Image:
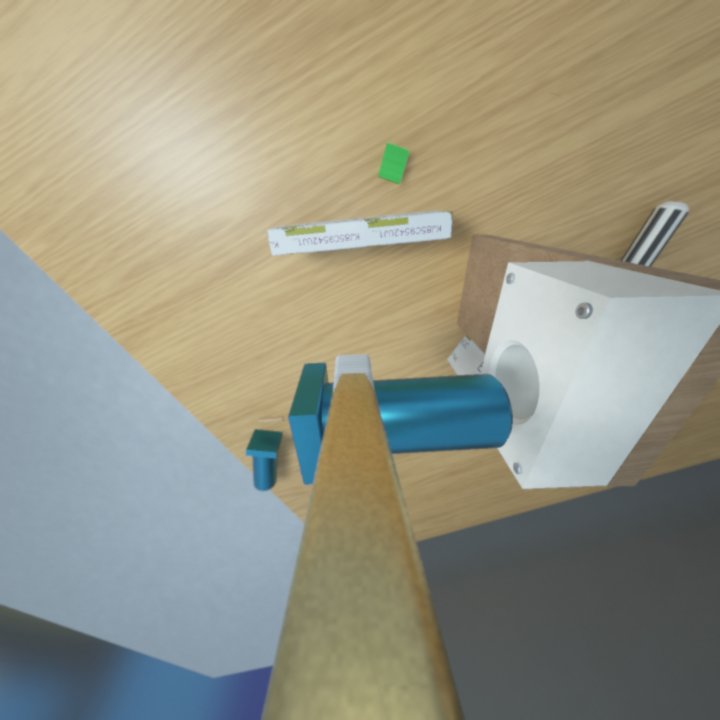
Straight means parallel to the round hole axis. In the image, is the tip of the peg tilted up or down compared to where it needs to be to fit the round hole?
up

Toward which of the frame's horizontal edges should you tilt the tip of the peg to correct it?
Toward the bottom edge

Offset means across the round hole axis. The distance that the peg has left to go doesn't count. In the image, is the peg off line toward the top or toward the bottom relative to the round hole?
Toward the bottom

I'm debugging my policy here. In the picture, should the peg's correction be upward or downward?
Upward

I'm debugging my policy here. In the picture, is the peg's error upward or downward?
Downward

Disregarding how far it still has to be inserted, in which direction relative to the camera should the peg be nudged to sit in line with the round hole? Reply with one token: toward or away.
away

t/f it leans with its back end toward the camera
false
